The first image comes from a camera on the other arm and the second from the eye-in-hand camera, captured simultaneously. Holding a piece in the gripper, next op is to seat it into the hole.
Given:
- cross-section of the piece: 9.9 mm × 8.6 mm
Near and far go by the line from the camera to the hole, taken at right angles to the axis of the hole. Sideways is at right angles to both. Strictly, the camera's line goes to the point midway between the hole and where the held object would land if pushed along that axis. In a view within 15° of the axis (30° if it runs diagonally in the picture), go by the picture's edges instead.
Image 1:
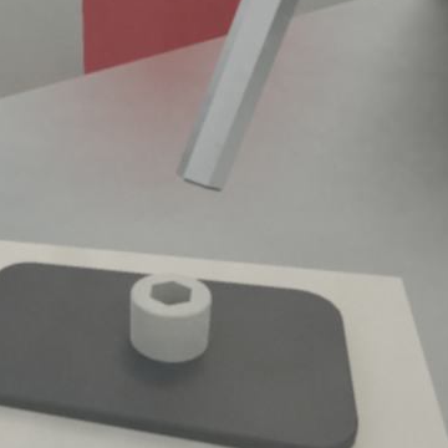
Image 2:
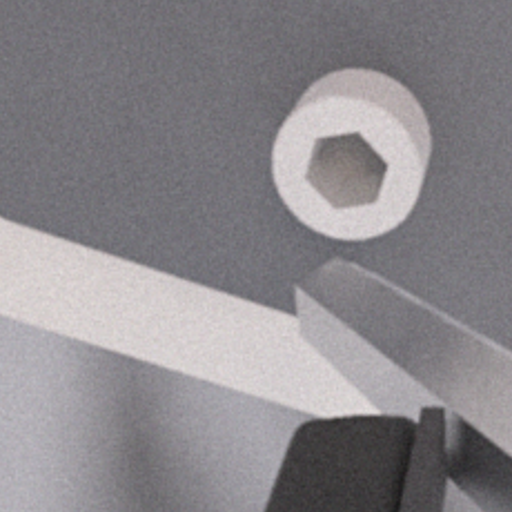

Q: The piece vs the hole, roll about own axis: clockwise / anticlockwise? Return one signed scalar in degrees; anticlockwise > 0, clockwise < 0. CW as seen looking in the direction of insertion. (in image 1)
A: +20
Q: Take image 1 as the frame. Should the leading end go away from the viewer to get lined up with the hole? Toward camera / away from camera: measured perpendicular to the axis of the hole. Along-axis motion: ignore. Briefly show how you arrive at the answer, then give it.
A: Image 1: leading end at (197, 184), hole at (170, 292)
Image 2: leading end at (339, 305), hole at (346, 171)
Let g be the gap along the axis, d the offset away from image 1's camera, and s the offset to the right in image 1
s ≈ 4.4 mm
In image 1 it looks 22.2 mm out along the axis: 0.83 g + 0.56 d - 0.01 s = 22.2
In image 2 it looks 12.2 mm out along the axis: 0.36 g - 0.92 d - 0.18 s = 12.2
Solving: g = 28.7 mm, d = -2.9 mm
Final answer: Yes
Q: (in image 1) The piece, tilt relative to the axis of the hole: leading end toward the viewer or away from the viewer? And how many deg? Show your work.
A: If it were straight, the piece would be seen about 65° from end-on
It's seen about 86° from end-on
Its tail end leans 86 - 65 = 21° away from the viewer, so its leading end points toward the viewer
Final answer: Toward, 21 degrees
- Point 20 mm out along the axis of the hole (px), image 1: (174, 215)
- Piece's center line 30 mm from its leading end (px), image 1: (255, 35)
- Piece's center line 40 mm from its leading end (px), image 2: (465, 397)
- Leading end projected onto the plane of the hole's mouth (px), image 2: (377, 203)
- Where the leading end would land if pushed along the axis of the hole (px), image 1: (190, 301)
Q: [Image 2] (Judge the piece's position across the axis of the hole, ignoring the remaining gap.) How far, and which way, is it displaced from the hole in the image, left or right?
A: 4.7 mm right
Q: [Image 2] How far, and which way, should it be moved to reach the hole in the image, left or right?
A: 4.7 mm left
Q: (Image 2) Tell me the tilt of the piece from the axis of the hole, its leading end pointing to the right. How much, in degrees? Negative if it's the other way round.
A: -14
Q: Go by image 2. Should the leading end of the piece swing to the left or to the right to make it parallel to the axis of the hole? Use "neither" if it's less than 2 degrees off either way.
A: Right
